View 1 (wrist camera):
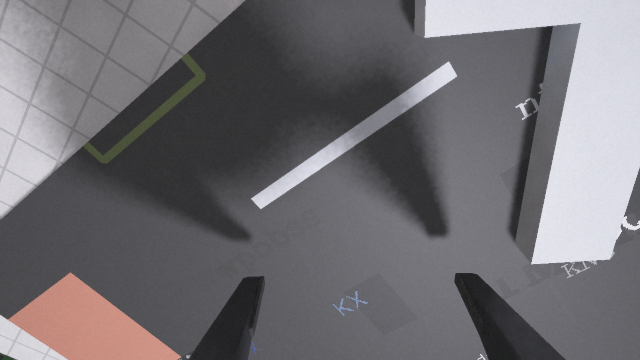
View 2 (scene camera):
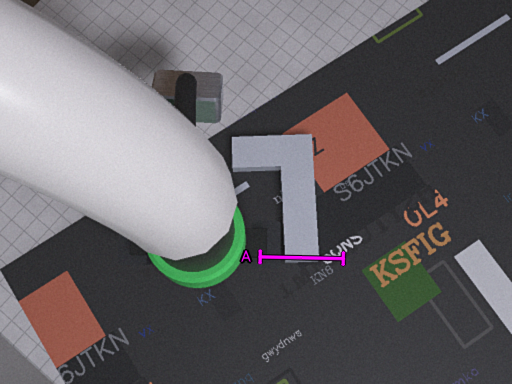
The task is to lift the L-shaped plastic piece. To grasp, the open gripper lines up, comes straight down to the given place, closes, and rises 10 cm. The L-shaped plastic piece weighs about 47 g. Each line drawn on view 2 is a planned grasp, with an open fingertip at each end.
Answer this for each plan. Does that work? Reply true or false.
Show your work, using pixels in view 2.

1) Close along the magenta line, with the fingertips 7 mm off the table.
Open fingertips: (260, 256) and (343, 258)
Way in: clear.
The fingers overlap it by 5 mm from their tips.
Width at the pads: 27 mm
Once gripped, the pads press on it head-on.
Weight: about 47 g
Center of mass: (286, 185), 64 mm horizontally from the middle of where it's gripped
The pads can hold that.
Answer: true
